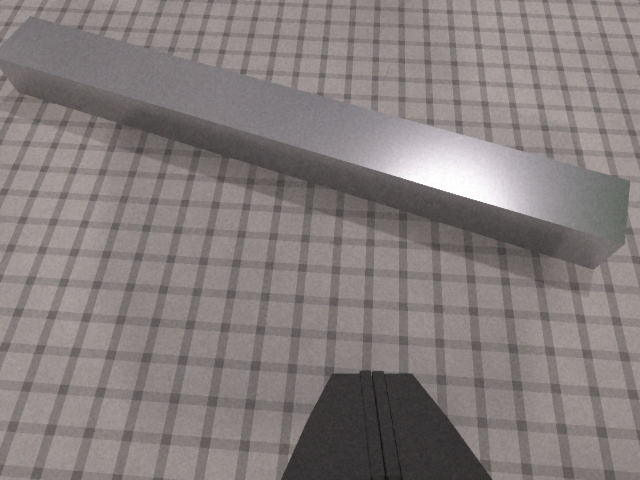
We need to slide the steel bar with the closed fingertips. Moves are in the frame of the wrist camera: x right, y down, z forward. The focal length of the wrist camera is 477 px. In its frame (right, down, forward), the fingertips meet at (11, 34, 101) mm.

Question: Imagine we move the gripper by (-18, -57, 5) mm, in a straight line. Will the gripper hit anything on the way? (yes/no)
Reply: no

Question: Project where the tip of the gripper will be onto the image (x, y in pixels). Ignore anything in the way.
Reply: (284, 138)

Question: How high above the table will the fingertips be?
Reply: 29 mm
